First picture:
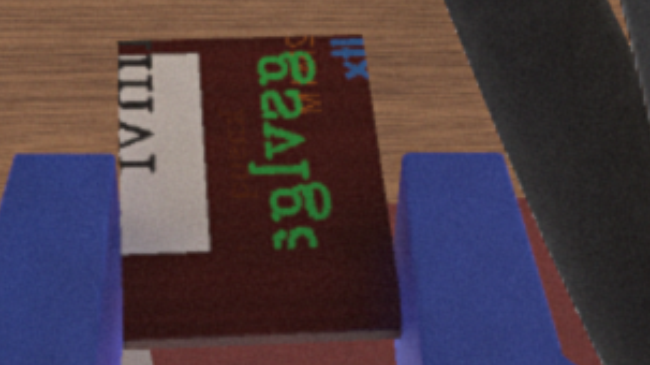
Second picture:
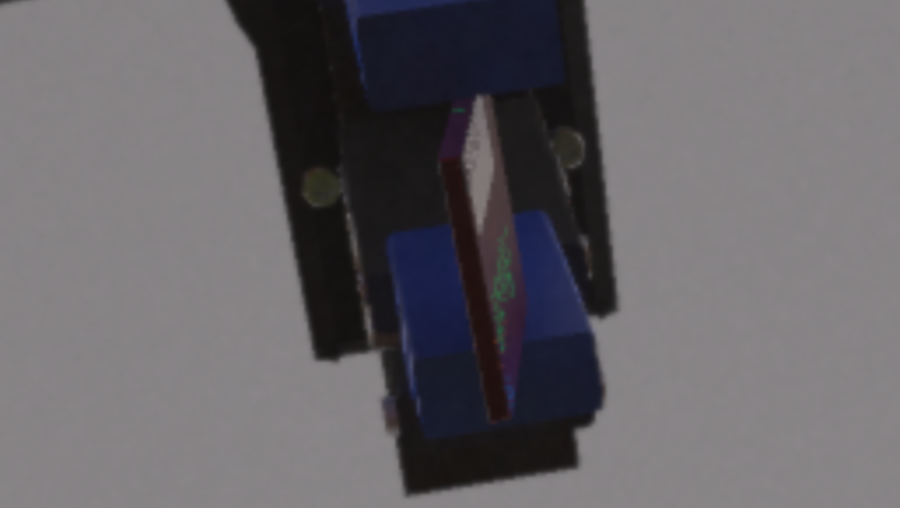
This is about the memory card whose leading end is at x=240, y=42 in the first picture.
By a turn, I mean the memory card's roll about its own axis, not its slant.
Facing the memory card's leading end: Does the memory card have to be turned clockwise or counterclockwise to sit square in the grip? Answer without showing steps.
clockwise
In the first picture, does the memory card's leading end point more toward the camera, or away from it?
away
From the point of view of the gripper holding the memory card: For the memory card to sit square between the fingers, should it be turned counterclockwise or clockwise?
counterclockwise
